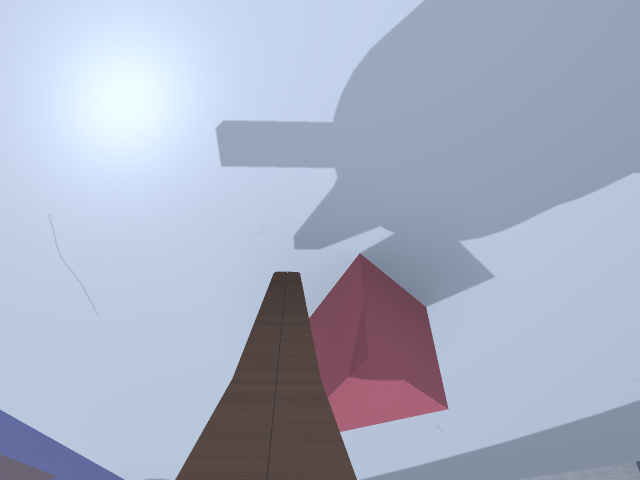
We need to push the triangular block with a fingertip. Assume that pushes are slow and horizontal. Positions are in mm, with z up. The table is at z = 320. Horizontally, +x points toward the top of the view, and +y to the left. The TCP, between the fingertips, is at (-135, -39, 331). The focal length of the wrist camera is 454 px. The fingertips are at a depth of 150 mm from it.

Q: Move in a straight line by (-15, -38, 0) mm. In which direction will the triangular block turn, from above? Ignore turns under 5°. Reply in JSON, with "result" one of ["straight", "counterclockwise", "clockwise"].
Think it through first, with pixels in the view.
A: The push goes from (287, 276) to (399, 306).
In the view, it goes mostly right.
The center of mass is at (358, 351). Projected to the push's height, it's at (357, 328).
The push's line passes above the center of mass.
Pushing right, above the center of mass, turns it clockwise.
Answer: {"result": "clockwise"}
